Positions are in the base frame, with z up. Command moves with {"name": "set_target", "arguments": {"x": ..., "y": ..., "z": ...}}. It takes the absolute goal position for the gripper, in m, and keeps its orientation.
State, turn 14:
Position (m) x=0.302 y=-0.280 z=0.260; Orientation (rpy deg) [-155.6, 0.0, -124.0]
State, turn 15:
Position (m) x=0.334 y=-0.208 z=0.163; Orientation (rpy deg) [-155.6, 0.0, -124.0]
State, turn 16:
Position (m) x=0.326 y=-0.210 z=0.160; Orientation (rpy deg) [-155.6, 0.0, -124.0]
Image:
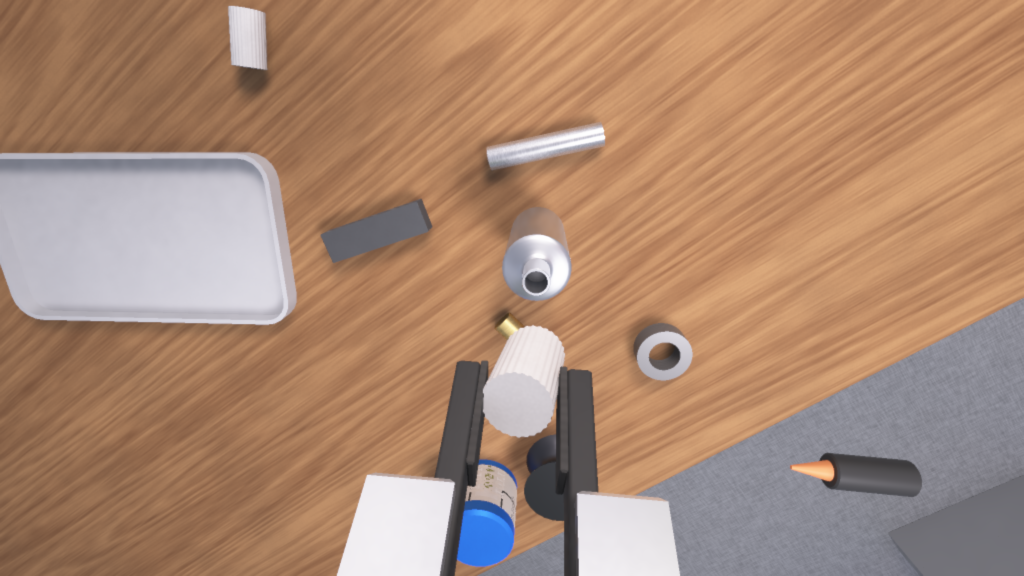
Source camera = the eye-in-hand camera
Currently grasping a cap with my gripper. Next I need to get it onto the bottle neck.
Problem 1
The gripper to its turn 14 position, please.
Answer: {"name": "set_target", "arguments": {"x": 0.302, "y": -0.280, "z": 0.260}}

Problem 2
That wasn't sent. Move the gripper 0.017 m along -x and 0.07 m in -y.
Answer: {"name": "set_target", "arguments": {"x": 0.309, "y": -0.280, "z": 0.160}}
